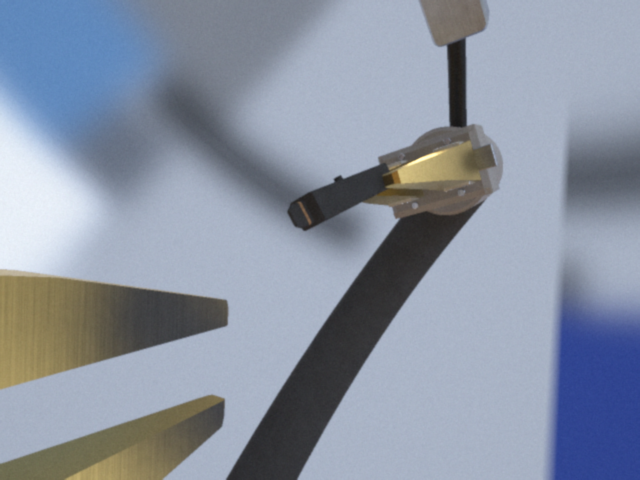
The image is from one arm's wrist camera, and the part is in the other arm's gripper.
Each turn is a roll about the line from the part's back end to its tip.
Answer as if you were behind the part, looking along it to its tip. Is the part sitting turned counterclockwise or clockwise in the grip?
clockwise

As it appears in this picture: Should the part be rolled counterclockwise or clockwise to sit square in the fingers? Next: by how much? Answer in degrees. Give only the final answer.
10° clockwise
